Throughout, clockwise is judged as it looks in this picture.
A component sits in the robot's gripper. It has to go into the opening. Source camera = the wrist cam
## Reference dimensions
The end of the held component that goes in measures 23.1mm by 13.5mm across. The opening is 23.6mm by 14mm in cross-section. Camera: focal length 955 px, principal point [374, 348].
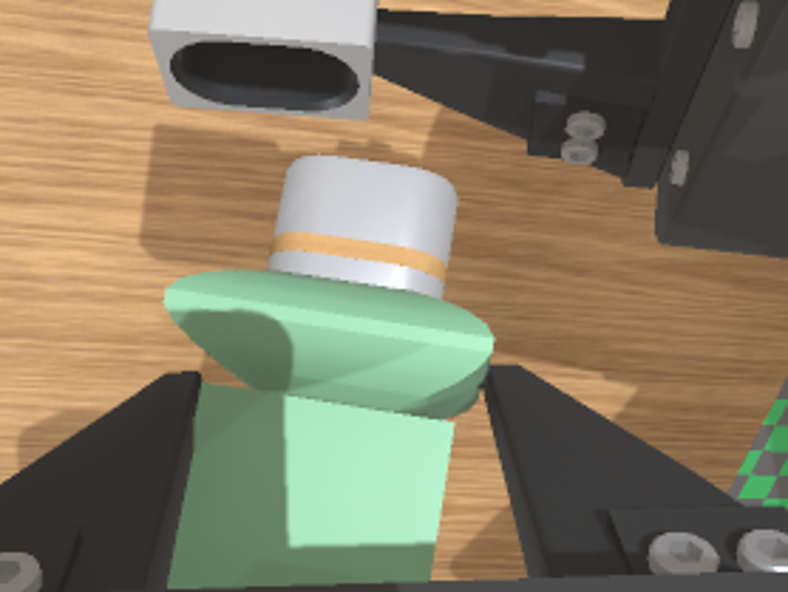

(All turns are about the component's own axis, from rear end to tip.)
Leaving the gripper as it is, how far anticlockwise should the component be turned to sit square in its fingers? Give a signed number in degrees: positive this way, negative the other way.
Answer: -5
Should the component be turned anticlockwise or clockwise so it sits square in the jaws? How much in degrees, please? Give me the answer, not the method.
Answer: Clockwise, 5°
